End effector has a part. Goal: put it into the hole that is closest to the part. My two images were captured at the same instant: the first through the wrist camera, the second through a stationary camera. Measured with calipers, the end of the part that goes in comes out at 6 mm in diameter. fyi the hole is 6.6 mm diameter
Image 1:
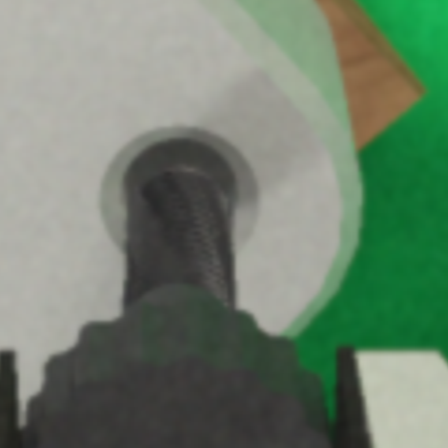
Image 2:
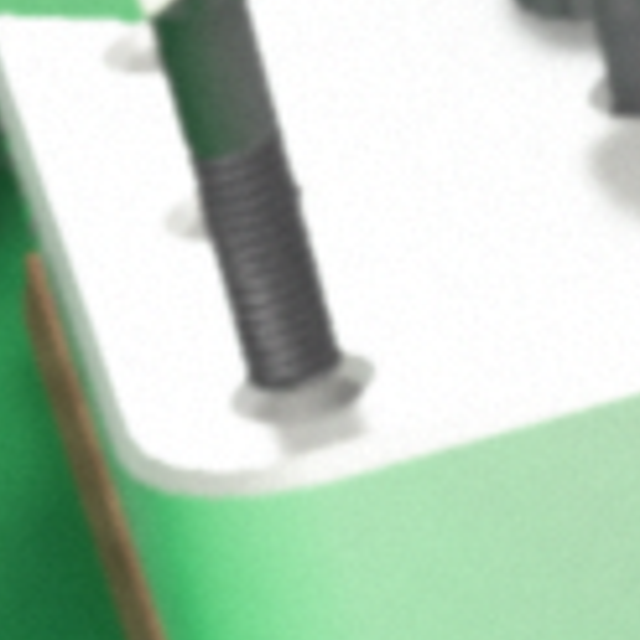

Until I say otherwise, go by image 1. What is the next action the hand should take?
It's lined up and straight, so slide it straight in.
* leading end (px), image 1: x=179, y=213
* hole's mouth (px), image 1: x=179, y=202
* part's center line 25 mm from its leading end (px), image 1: x=180, y=433
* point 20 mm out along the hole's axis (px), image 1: x=182, y=369
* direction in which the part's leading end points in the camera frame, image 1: [-0.06, -0.58, 0.81]
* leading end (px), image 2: x=295, y=369
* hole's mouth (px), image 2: x=302, y=387
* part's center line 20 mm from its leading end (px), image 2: x=210, y=54
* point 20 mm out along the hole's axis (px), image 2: x=216, y=73
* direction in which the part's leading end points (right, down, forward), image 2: [0.23, 0.85, 0.48]
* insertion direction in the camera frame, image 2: [0.24, 0.84, 0.48]
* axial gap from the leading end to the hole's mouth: 1 mm
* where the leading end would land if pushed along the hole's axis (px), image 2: x=300, y=387
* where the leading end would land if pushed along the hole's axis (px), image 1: x=179, y=205
